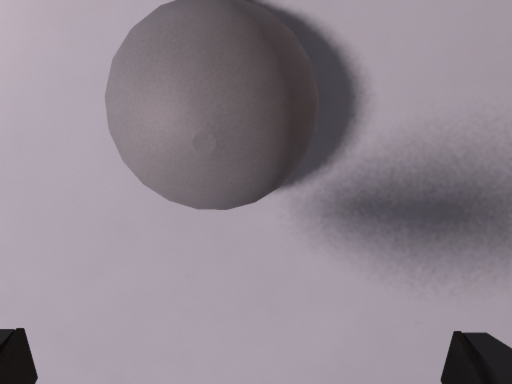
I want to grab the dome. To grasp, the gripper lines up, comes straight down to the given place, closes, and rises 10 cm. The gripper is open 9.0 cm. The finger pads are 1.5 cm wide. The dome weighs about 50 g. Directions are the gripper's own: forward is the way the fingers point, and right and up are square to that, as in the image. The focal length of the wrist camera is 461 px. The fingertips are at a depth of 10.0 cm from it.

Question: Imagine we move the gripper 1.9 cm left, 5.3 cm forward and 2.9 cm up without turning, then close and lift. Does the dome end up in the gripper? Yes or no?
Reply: No
